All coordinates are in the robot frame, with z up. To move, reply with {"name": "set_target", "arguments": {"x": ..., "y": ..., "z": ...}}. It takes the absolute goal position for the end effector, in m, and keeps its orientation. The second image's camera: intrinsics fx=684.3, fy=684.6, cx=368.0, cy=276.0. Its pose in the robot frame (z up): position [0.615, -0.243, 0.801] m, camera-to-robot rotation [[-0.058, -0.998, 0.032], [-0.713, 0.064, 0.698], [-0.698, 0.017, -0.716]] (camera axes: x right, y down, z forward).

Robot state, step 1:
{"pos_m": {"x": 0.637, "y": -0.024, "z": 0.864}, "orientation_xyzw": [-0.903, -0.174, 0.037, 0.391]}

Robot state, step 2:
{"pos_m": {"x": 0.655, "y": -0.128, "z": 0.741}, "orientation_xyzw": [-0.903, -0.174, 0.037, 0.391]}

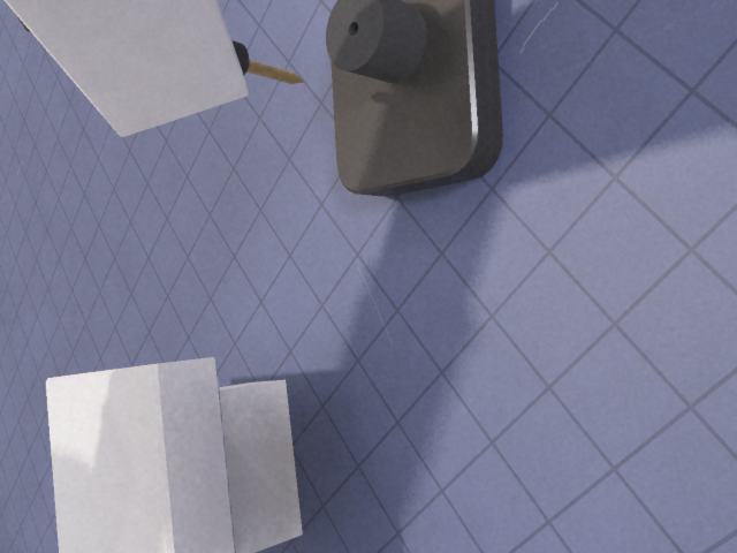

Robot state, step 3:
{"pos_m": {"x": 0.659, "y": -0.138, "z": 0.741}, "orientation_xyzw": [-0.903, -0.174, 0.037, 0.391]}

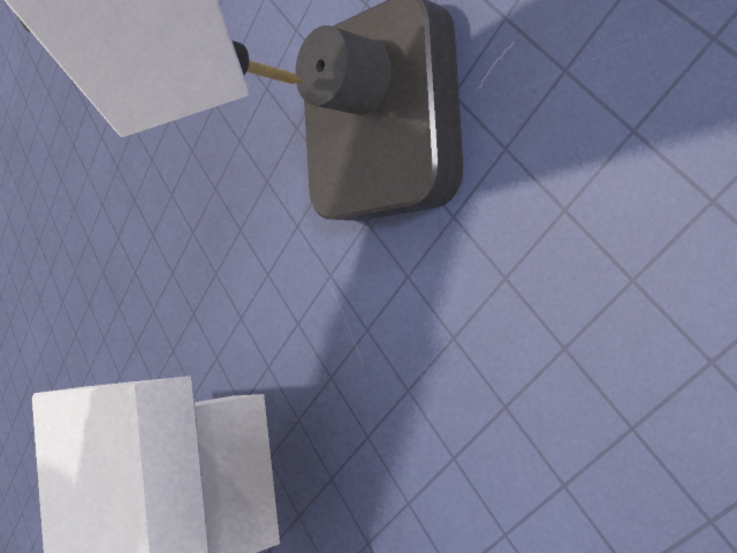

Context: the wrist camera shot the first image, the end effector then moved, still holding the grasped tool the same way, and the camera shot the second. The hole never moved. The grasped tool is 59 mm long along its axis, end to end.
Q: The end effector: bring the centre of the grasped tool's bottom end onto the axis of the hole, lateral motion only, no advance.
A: {"name": "set_target", "arguments": {"x": 0.662, "y": -0.141, "z": 0.741}}
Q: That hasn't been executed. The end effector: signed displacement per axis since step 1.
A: {"x": 0.022, "y": -0.114, "z": -0.123}
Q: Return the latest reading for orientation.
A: [-0.903, -0.174, 0.037, 0.391]
